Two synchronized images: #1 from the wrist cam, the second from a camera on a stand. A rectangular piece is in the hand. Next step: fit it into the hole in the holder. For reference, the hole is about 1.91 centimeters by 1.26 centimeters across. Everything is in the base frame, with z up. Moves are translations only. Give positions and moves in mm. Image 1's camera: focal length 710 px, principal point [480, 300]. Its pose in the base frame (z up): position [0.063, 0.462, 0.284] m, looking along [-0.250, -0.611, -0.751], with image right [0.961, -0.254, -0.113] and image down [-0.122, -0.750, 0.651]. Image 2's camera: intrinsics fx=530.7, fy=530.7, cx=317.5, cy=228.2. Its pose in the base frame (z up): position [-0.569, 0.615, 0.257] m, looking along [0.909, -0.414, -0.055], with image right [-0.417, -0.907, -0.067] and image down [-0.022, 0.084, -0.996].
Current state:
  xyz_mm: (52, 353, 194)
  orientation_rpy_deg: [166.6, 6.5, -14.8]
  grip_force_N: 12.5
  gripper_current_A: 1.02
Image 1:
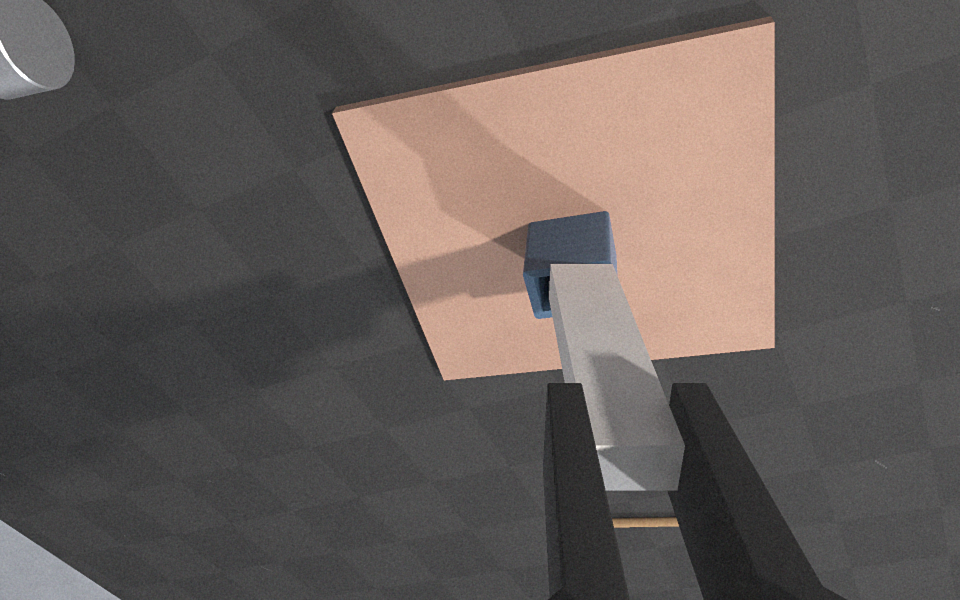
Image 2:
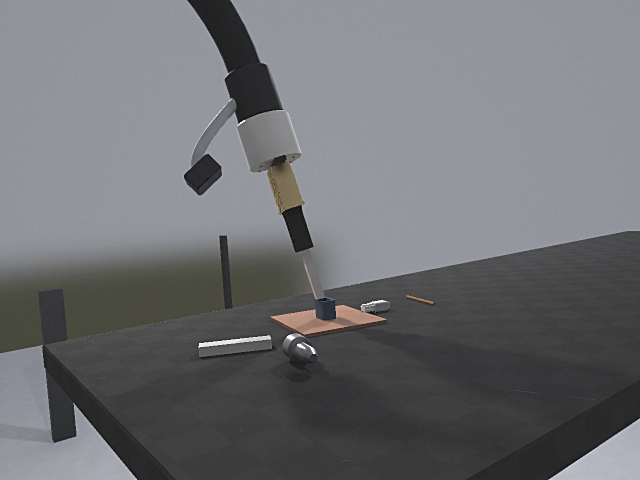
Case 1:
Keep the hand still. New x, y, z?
(52, 353, 194)
